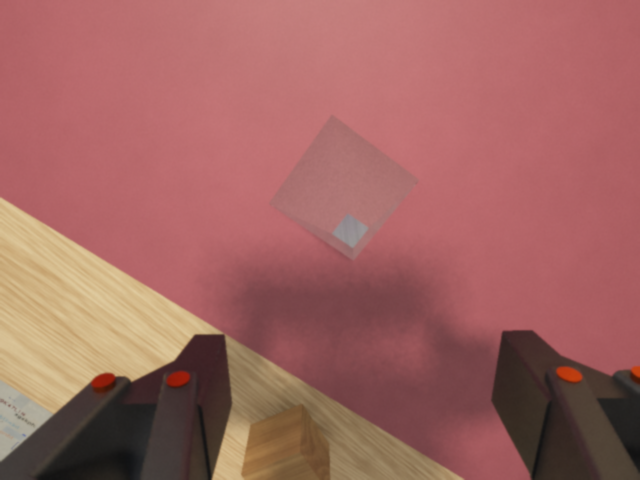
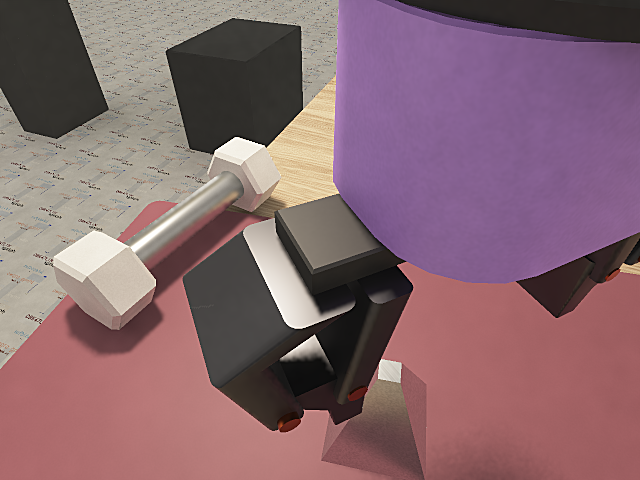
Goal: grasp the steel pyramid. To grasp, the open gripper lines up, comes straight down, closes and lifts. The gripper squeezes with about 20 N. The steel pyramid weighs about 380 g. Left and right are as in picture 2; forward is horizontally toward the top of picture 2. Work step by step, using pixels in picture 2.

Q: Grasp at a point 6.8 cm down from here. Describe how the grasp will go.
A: Open fingertips: [334, 461] and [471, 390]
Their height above the table: 3.5 cm
Way in: clear.
The fingers overlap it by 1.4 cm from their tips.
They meet a corner or a slope.
That's too steep for friction to hold.
Answer: It slips out as the fingers close.
